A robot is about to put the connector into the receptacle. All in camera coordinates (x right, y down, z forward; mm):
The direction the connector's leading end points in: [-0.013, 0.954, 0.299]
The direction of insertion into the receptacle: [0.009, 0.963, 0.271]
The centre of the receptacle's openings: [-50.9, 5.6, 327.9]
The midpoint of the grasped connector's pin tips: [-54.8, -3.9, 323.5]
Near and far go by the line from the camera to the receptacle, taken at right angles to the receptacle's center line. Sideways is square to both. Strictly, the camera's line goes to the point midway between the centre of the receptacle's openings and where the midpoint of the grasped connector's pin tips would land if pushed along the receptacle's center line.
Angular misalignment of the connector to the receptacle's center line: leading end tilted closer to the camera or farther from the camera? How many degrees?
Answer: 1.9° farther
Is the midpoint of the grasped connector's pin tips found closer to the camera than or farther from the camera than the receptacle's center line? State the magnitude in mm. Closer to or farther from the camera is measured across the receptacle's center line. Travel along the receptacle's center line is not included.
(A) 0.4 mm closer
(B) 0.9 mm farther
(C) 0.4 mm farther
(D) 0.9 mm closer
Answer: D
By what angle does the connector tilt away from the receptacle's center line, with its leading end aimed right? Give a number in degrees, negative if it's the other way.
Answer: -1.0
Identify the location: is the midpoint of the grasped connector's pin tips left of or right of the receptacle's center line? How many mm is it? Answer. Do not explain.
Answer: 4.1 mm left
